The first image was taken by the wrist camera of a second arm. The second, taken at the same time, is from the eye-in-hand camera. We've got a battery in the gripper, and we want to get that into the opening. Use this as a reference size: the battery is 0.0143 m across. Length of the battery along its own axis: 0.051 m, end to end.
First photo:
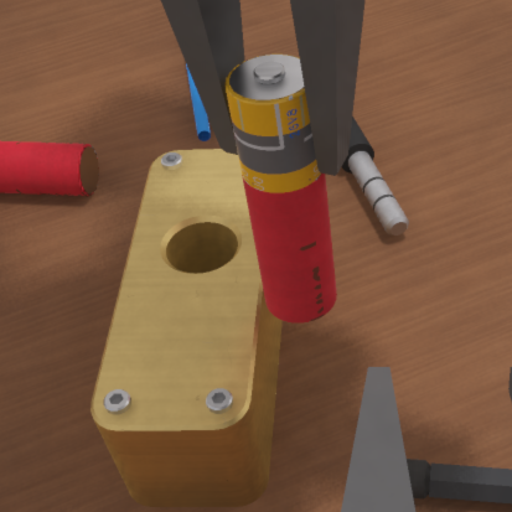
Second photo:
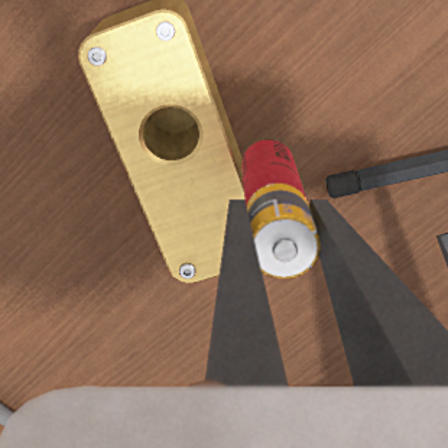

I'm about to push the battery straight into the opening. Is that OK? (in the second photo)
No. Move the battery 26 mm to the left and 10 mm toward the viewer. Then guide it straight in.
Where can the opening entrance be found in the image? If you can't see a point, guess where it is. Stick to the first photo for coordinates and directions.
(201, 243)
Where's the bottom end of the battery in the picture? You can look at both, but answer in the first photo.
(301, 298)
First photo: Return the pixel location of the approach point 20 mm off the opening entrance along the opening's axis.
(183, 170)
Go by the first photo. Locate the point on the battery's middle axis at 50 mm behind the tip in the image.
(269, 76)
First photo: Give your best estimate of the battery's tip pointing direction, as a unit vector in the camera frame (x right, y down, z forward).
[0.08, 0.67, 0.74]
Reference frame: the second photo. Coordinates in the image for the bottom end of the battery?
(267, 163)
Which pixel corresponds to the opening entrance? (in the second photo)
(170, 135)
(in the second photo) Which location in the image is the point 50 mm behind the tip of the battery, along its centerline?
(284, 248)
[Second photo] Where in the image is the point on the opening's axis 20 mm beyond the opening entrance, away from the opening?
(166, 162)
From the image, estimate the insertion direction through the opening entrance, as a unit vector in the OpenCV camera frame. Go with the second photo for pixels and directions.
[0.02, -0.39, 0.92]
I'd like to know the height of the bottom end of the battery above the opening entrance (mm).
0 mm
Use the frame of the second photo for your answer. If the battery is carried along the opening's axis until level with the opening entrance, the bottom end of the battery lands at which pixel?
(267, 163)
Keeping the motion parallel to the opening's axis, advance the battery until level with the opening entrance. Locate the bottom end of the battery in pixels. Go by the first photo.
(301, 299)
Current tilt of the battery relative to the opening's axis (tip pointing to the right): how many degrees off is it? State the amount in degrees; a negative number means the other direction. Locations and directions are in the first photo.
0.3
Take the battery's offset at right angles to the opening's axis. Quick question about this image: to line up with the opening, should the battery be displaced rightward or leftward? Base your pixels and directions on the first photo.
It should be displaced leftward.
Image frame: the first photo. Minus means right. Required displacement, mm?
18 mm
